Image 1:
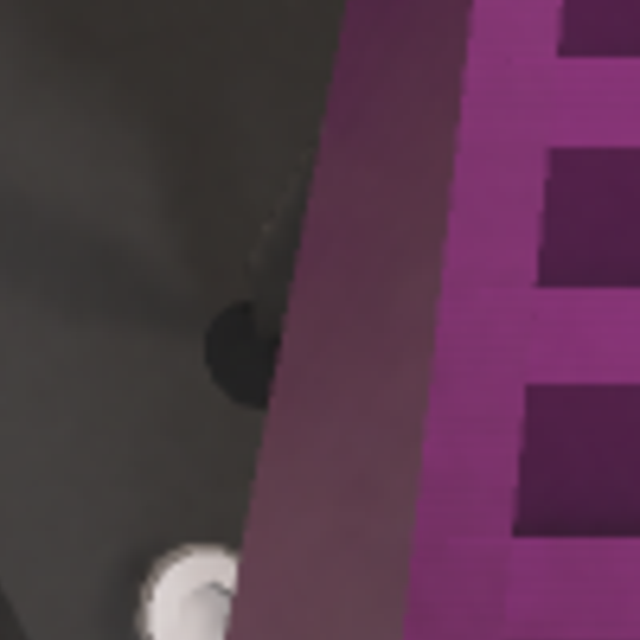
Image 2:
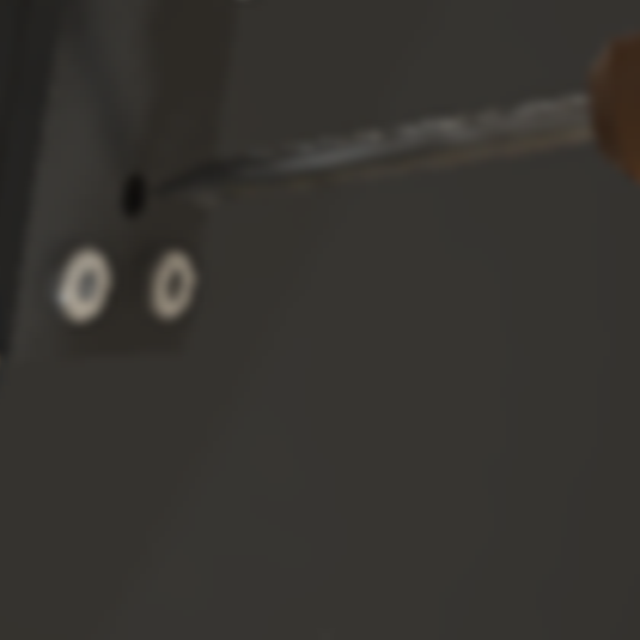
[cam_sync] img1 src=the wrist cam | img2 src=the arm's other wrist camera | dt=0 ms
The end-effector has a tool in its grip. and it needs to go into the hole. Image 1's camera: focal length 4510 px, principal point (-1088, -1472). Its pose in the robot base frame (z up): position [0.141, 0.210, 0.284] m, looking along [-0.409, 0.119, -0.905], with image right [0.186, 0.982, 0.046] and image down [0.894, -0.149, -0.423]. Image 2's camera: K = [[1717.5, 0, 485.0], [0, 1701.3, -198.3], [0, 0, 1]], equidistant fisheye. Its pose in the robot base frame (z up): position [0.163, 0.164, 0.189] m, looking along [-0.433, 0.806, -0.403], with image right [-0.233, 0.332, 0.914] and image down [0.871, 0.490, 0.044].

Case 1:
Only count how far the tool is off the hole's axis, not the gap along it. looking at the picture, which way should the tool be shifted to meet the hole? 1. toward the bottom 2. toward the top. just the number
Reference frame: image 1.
1

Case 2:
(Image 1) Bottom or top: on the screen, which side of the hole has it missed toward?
top

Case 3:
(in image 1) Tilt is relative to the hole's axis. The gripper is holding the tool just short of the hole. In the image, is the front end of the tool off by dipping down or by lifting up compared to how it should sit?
down

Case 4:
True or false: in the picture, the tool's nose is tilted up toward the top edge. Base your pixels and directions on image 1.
False
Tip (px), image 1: (263, 332)
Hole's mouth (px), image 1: (253, 354)
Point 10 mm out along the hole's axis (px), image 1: (351, 337)
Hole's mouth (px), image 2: (134, 196)
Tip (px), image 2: (153, 191)
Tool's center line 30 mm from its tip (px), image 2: (561, 123)
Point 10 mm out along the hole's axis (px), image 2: (254, 219)
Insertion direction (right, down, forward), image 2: [-0.91, -0.04, 0.40]
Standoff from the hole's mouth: 1.4 mm
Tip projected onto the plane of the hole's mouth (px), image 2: (137, 188)
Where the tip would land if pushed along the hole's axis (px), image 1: (250, 335)
